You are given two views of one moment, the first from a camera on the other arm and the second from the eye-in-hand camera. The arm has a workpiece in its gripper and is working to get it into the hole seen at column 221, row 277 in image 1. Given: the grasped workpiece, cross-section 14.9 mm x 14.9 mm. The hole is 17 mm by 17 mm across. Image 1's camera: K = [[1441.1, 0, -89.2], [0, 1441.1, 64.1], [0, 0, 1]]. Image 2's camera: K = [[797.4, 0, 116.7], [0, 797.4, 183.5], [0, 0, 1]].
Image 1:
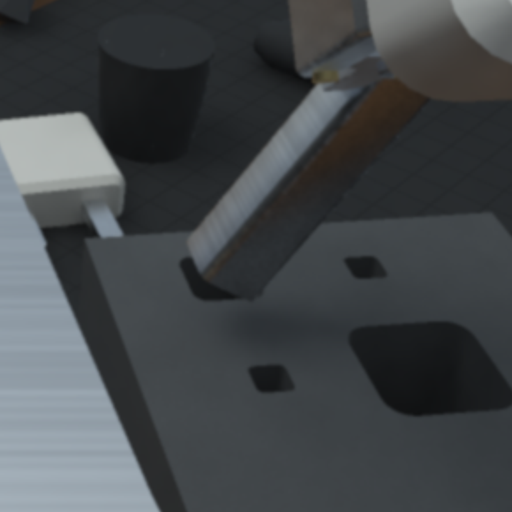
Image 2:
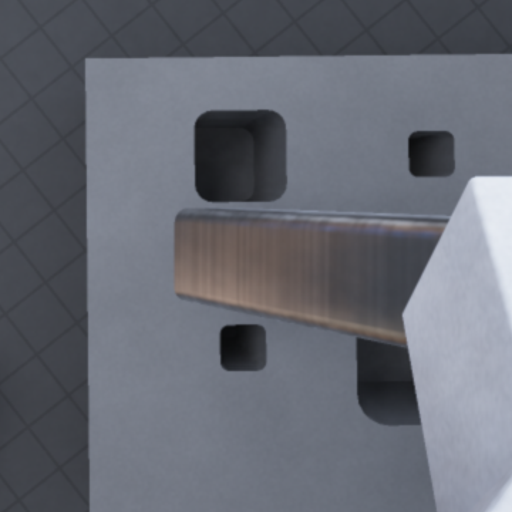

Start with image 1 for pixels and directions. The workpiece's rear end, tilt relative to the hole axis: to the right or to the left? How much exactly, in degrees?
29° right

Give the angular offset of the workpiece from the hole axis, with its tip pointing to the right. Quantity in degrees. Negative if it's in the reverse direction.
-29

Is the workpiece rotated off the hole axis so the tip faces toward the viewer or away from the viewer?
Toward

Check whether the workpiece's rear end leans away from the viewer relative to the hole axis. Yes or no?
Yes

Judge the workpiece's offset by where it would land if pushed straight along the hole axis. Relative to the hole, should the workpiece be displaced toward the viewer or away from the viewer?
Away from the viewer

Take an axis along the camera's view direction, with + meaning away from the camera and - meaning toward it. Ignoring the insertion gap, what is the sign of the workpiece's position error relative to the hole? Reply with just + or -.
-
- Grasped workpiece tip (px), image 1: [219, 270]
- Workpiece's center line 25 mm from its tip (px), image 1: [291, 186]
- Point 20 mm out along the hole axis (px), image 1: [231, 206]
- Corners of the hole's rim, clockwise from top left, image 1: [175, 257], [244, 253], [268, 297], [196, 302]
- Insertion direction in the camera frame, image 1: [-0.01, 0.87, 0.49]
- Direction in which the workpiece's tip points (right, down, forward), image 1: [-0.52, 0.76, 0.38]
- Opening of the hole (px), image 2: [240, 156]
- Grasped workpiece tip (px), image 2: [211, 253]
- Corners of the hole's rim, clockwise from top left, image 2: [193, 110], [285, 109], [287, 201], [194, 202]
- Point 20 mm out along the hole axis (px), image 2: [259, 148]
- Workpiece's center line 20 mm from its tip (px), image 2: [297, 263]
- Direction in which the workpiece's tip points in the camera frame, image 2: [-0.51, 0.00, 0.86]
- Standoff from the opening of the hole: 15 mm
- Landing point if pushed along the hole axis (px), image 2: [201, 247]
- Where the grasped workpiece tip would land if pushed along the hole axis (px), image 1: [211, 325]

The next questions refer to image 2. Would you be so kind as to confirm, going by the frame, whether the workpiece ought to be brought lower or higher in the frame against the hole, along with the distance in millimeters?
Higher, 17 mm
